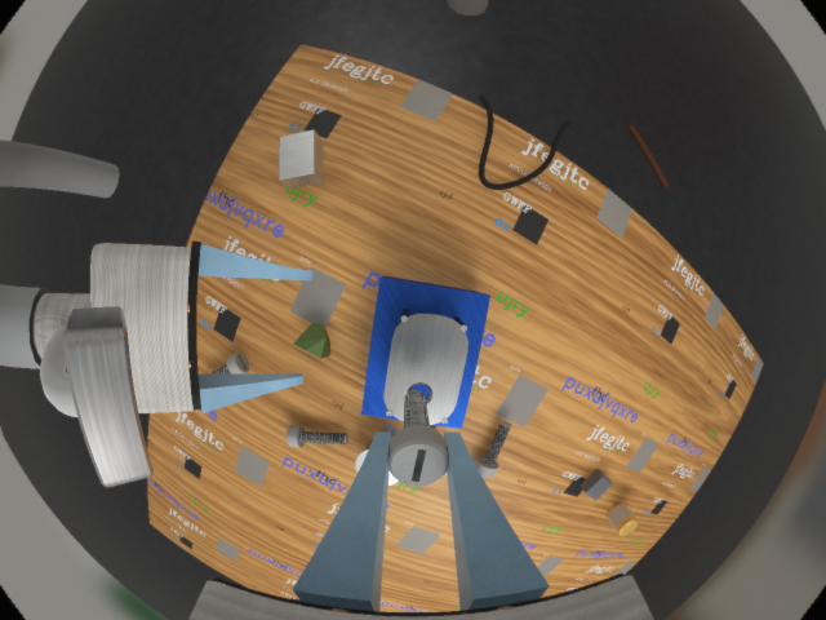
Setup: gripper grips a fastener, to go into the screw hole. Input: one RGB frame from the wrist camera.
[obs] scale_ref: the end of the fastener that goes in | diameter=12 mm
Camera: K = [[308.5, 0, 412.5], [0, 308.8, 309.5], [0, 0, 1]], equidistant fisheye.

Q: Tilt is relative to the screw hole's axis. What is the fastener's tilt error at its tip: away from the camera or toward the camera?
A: The tip is off by 2° toward the camera.
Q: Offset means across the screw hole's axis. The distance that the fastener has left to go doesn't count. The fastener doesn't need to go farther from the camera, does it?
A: Yes, it does.
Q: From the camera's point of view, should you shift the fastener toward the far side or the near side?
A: The far side
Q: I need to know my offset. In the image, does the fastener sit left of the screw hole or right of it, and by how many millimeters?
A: Left of it, 2.9 mm
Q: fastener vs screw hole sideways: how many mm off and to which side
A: 2.9 mm, left
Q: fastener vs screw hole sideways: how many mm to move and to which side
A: 2.9 mm, right
